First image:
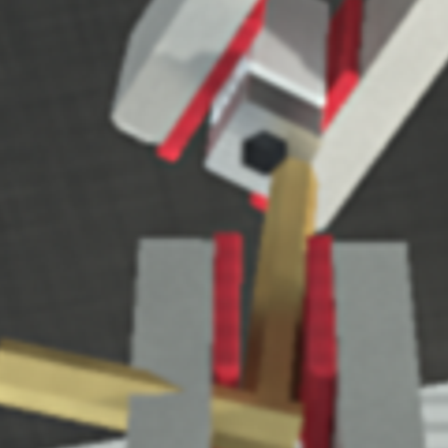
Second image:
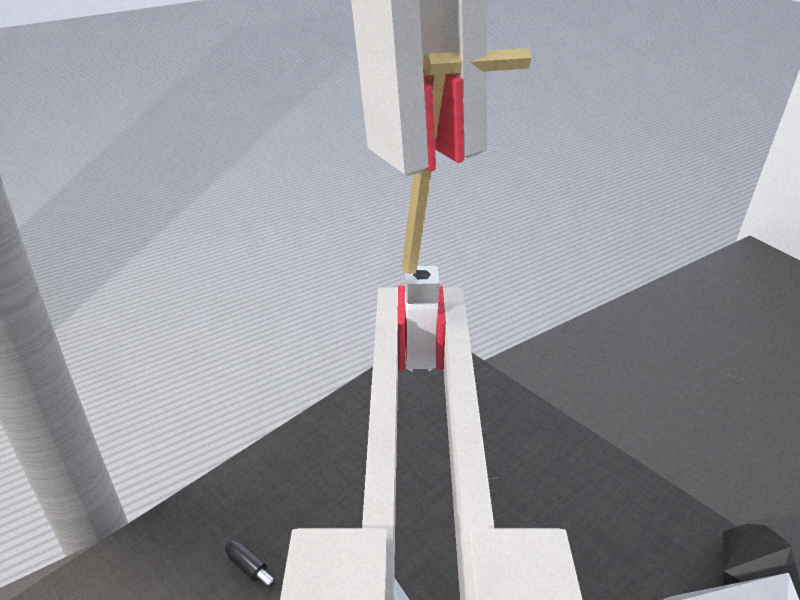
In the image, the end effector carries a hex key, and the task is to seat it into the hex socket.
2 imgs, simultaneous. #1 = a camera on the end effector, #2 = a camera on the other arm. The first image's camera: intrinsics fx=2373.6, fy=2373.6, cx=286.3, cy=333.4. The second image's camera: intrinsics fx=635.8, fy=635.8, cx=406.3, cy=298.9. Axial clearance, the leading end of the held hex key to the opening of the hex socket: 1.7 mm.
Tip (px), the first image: (295, 178)
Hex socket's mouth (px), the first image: (264, 153)
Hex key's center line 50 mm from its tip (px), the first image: (266, 424)
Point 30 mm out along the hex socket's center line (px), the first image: (247, 343)
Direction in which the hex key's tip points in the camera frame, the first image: [0.04, -0.38, 0.93]
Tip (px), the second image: (409, 269)
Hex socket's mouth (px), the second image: (421, 274)
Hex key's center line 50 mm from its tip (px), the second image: (437, 67)
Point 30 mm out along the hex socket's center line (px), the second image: (424, 157)
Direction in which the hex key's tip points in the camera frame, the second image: [-0.10, 0.69, 0.72]
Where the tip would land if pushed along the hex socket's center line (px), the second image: (409, 275)
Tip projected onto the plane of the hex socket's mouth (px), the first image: (295, 169)
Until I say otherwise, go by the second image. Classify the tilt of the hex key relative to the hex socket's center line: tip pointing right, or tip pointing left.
Left
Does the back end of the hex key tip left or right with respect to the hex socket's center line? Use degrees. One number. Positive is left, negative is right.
-6
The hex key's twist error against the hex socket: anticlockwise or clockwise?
The twist error is anticlockwise.
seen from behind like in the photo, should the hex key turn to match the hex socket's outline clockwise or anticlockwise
clockwise
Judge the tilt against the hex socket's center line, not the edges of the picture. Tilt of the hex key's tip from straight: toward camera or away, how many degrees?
Away, 8°
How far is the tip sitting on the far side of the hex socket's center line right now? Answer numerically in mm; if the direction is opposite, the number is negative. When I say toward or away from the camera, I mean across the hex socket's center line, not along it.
-0.2
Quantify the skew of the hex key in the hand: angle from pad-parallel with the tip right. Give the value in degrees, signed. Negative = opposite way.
-3
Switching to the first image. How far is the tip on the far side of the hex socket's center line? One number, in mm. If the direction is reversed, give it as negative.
1.3
